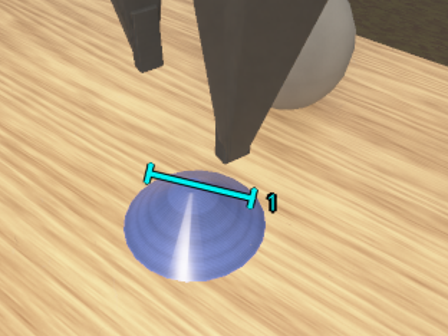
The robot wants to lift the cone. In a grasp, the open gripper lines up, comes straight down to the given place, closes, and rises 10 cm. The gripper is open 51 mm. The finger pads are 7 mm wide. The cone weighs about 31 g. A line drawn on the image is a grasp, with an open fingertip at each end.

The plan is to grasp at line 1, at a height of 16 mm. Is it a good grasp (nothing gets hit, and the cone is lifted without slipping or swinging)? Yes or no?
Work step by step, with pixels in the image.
Open fingertips: (148, 173) and (252, 198)
Way in: clear.
The fingers overlap it by 8 mm from their tips.
They meet a corner or a slope.
That's too steep for friction to hold.
Answer: No
